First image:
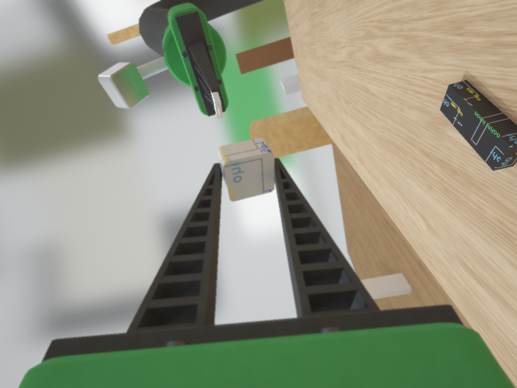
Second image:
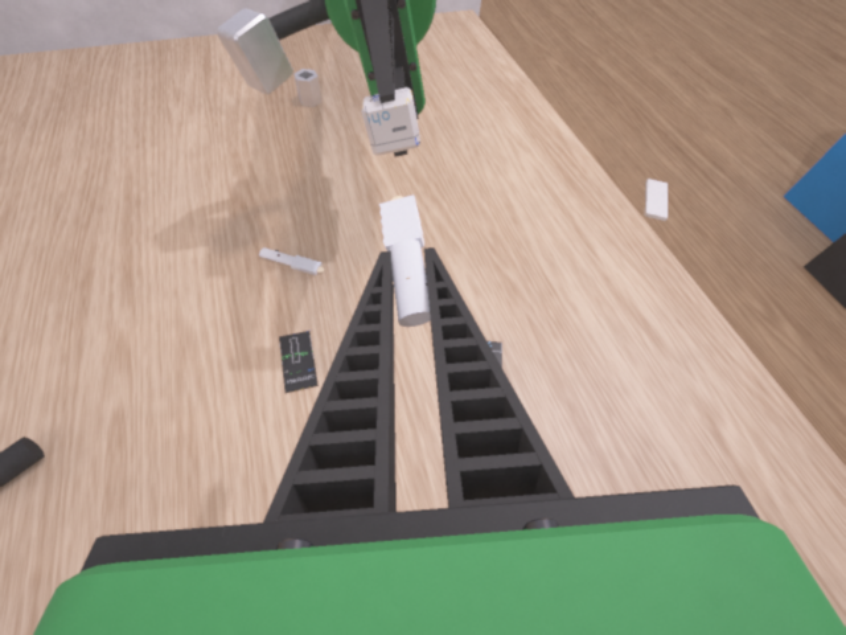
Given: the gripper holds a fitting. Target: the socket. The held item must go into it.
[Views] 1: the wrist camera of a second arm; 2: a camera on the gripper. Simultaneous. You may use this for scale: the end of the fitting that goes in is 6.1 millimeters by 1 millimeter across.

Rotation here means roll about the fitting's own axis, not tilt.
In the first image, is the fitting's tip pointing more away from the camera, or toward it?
toward
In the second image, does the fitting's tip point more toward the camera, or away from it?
away
